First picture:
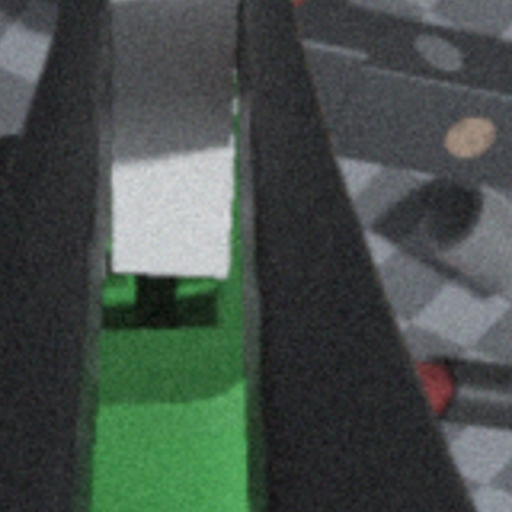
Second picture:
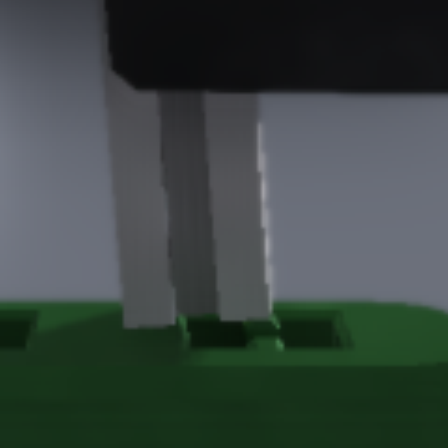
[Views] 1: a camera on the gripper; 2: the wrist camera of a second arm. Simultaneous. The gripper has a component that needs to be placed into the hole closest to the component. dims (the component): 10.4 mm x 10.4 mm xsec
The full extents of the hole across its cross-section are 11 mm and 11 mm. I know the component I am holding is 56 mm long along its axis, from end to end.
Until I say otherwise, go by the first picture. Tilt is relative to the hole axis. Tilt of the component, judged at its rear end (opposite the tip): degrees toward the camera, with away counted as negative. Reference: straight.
-4°

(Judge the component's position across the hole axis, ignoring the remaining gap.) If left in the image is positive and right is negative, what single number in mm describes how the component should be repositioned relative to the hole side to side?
+2.0 mm

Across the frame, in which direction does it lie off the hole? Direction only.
right

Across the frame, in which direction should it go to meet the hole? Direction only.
left

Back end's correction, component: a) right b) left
b

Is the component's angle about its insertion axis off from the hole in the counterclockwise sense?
No.

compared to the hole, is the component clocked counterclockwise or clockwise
clockwise

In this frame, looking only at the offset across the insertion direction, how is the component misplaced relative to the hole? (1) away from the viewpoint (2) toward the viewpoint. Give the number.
1
